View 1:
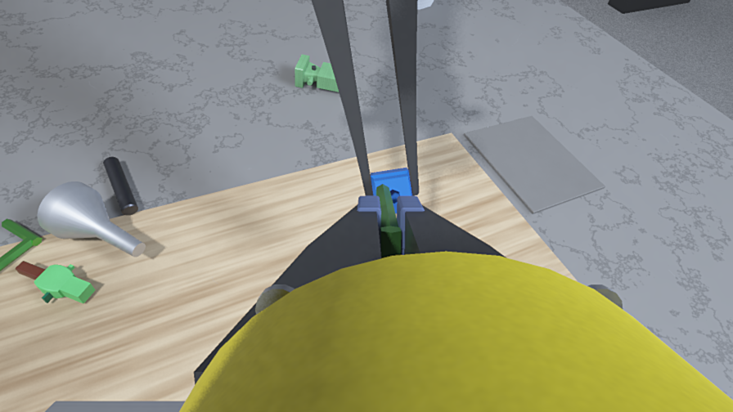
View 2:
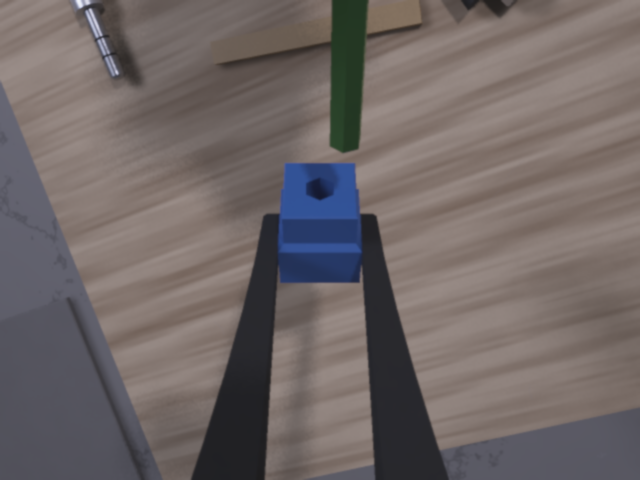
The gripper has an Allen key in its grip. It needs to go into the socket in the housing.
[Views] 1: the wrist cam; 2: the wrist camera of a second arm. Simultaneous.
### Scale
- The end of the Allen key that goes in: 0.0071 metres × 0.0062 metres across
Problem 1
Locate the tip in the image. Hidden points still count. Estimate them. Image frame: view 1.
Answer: (382, 190)
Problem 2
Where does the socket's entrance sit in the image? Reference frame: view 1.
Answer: (393, 196)
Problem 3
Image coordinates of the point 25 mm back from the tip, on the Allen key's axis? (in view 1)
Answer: (384, 203)
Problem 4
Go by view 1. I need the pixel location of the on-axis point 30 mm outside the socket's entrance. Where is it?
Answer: (396, 208)
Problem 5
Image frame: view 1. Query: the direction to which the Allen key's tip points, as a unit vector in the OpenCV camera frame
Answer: [0.00, -0.25, 0.97]
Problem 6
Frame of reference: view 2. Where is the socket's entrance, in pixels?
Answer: (320, 188)
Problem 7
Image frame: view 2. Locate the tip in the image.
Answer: (345, 144)
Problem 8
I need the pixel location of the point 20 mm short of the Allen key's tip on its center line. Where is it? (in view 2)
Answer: (348, 61)
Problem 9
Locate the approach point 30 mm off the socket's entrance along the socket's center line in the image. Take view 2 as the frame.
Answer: (320, 88)
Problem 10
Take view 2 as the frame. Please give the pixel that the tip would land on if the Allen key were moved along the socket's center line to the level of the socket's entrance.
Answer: (342, 212)
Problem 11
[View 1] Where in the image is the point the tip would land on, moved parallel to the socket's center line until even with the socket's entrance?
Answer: (381, 183)
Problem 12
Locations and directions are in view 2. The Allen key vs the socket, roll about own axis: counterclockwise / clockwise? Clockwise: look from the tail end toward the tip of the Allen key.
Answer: Clockwise
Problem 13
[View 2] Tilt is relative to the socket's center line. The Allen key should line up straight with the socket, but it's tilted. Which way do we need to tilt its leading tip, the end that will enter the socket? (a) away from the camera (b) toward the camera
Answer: a
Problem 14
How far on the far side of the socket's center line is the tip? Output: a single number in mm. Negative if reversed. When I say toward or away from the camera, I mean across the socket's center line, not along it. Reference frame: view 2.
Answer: -7.7
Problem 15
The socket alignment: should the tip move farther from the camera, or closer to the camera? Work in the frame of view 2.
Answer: Farther
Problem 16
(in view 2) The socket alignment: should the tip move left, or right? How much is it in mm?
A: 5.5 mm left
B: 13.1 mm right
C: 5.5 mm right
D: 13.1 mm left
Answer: A
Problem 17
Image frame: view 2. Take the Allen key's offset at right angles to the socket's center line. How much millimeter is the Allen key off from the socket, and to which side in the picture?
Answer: 5.5 mm to the right
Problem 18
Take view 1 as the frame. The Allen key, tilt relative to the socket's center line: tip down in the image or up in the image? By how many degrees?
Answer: 2.1° up
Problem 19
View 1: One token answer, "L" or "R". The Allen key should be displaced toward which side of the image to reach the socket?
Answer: R
